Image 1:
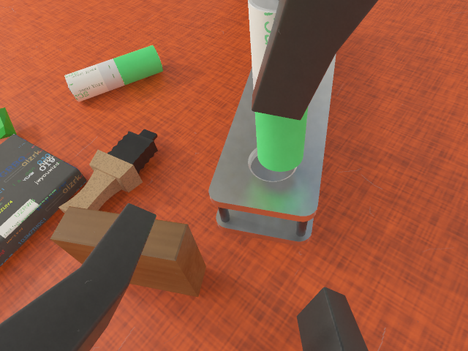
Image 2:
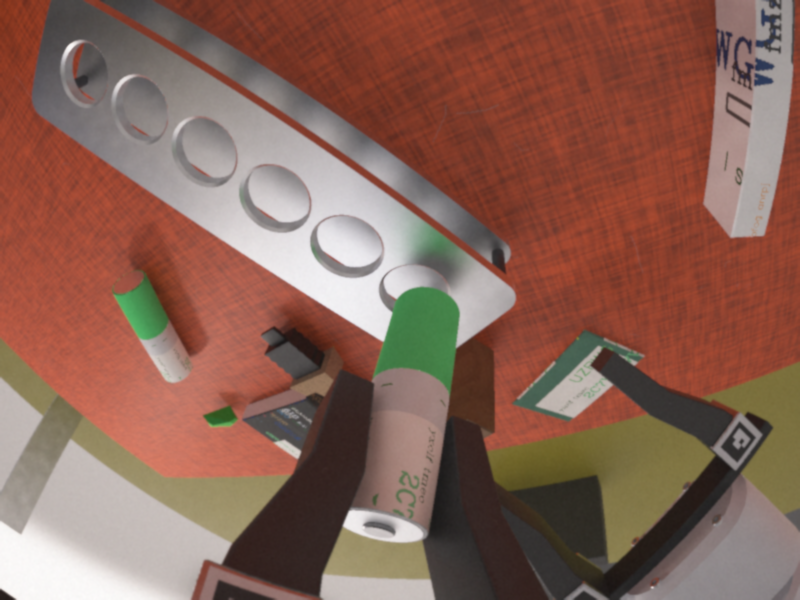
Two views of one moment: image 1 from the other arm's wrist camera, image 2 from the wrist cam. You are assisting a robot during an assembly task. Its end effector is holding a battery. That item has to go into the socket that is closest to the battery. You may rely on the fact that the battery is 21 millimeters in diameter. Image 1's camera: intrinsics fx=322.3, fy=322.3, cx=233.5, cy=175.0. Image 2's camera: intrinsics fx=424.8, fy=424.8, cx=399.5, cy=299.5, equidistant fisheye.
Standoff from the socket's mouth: 9.7 mm
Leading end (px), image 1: [280, 154]
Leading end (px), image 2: [426, 311]
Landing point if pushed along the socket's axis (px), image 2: [429, 292]
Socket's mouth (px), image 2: [414, 293]
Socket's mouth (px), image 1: [272, 161]
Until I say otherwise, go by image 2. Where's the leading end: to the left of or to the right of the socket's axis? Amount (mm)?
4.9 mm right
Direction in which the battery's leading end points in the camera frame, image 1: [0.10, 0.63, 0.77]
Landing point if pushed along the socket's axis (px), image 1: [279, 167]
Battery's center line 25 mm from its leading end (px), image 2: [414, 372]
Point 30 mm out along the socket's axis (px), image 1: [273, 117]
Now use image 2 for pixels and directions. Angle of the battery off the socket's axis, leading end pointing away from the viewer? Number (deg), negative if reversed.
0
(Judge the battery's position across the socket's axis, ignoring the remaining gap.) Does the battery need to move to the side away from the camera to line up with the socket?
Yes
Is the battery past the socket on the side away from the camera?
No
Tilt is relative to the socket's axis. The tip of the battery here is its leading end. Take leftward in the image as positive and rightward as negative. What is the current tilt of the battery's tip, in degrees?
-3°
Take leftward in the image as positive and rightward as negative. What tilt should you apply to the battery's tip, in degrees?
3°
